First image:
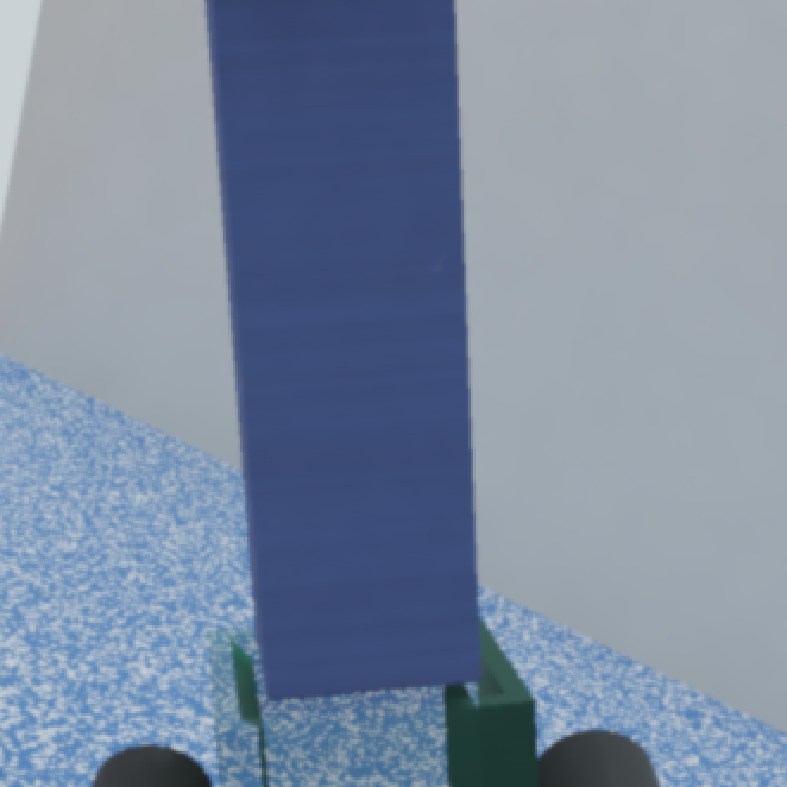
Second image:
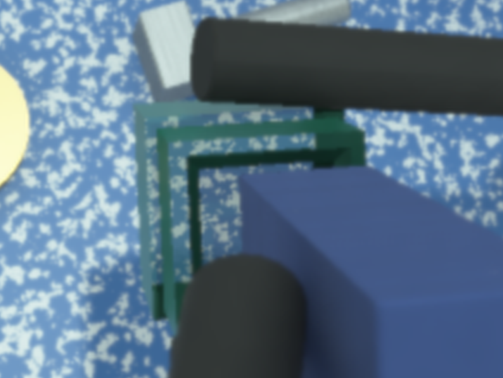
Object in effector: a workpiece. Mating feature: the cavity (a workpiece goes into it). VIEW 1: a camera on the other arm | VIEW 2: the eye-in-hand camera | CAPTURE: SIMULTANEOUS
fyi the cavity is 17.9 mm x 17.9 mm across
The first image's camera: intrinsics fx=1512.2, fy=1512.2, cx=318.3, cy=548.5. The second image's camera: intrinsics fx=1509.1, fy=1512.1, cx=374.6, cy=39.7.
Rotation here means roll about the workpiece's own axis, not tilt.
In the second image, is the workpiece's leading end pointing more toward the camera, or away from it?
away
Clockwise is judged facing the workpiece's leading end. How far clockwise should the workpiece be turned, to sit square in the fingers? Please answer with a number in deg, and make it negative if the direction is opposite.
0
